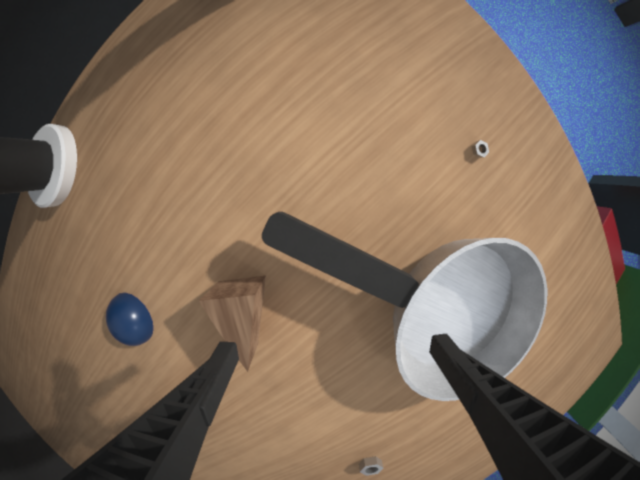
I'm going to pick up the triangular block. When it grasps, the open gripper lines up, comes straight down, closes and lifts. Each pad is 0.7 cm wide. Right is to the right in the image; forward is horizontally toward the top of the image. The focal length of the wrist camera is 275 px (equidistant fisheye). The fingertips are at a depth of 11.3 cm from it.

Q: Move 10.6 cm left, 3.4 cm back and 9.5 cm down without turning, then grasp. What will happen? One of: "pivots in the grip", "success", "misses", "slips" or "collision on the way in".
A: collision on the way in
